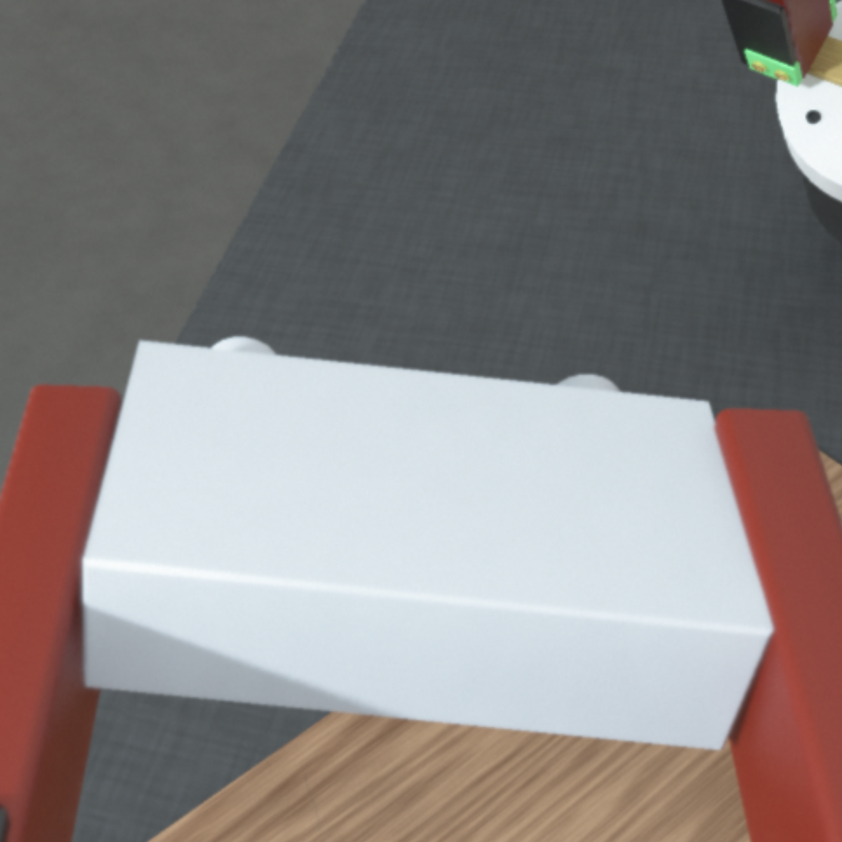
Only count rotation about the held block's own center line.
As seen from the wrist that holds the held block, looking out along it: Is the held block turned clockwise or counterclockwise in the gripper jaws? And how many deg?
Clockwise, 5°
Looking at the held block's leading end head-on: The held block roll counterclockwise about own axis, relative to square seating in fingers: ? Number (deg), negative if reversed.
5
